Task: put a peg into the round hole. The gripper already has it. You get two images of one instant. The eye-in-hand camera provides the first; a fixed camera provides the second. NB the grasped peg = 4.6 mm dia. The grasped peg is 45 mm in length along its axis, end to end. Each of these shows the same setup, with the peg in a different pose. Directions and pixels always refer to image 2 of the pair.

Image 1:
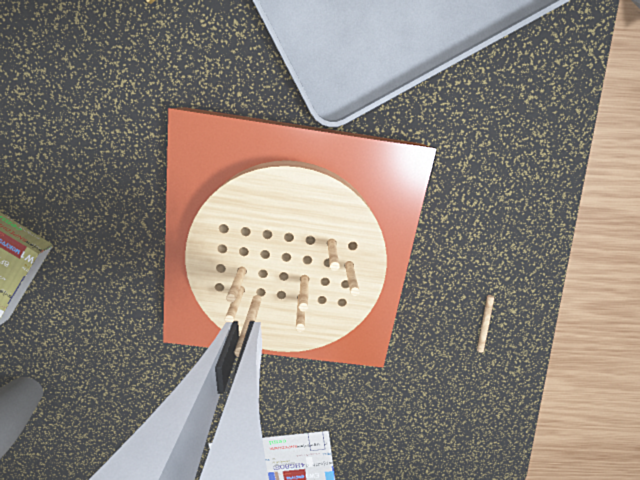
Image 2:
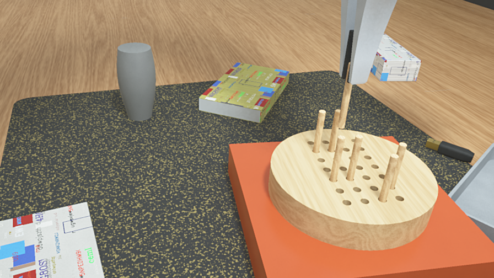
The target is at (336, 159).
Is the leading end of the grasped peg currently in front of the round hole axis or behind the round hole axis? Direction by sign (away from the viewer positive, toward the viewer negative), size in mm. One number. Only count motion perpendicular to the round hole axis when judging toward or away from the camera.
-1.1
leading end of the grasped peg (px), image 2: (340, 127)

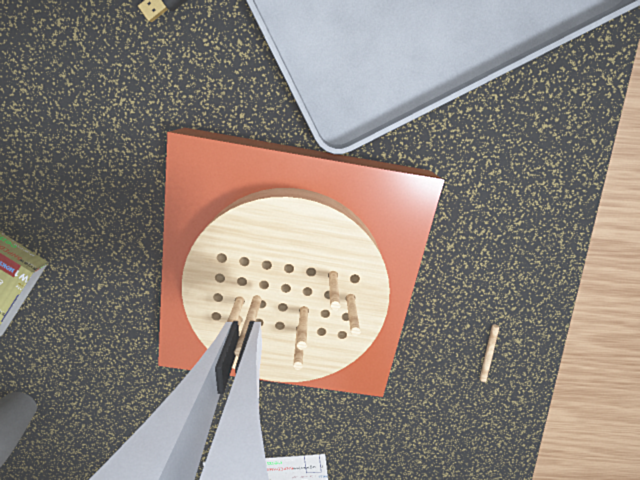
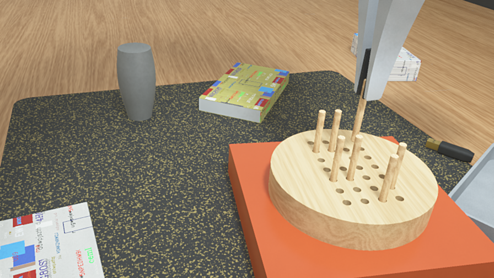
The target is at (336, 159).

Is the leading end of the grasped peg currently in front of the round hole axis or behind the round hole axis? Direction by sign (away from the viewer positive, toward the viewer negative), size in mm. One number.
6.4
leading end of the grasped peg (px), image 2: (353, 140)
